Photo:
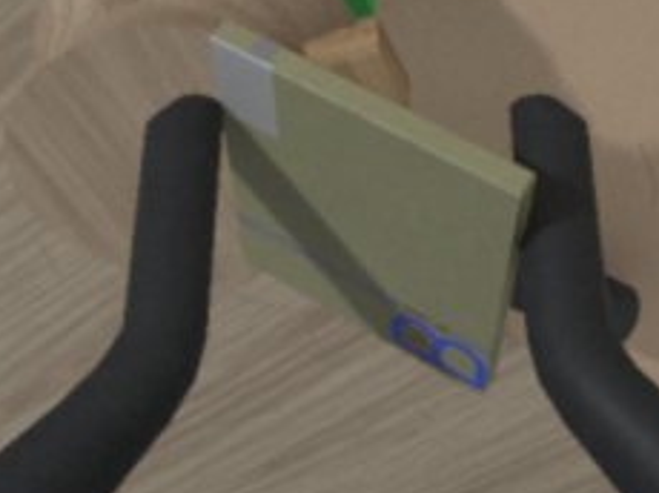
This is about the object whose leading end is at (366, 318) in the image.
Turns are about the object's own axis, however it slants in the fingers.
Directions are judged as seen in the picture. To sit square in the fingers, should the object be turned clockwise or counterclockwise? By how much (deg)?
Counterclockwise, 32°
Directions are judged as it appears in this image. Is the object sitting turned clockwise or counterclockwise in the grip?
Clockwise
